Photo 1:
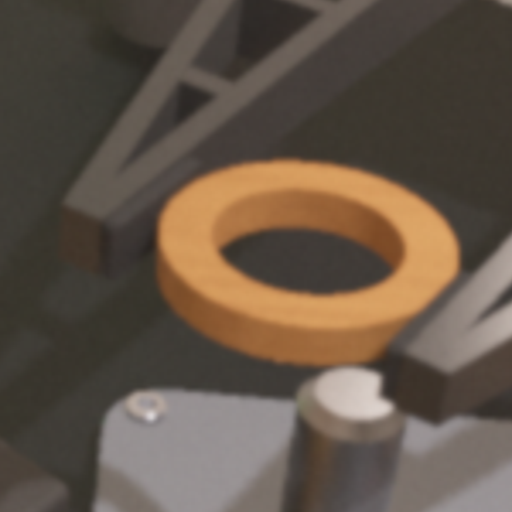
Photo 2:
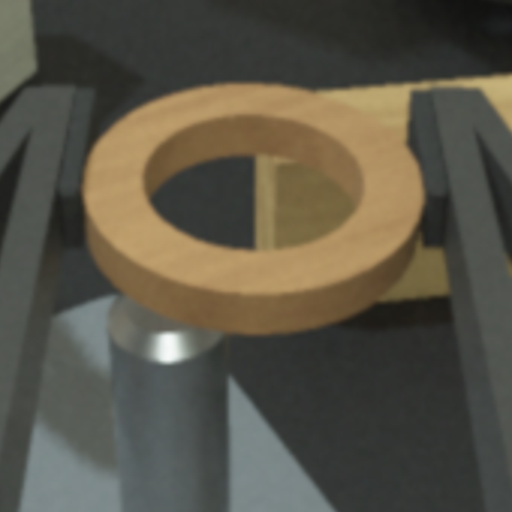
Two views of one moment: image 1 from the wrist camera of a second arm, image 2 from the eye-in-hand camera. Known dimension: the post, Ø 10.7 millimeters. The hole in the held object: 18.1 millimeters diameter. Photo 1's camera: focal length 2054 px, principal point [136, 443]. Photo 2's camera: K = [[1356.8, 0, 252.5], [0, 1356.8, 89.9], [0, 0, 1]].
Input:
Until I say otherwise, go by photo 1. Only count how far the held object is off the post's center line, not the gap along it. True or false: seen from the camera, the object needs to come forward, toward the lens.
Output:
True

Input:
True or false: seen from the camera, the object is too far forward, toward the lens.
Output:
False

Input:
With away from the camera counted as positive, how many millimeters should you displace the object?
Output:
-3 mm

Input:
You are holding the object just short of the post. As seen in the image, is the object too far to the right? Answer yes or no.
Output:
No

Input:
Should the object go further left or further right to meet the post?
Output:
right
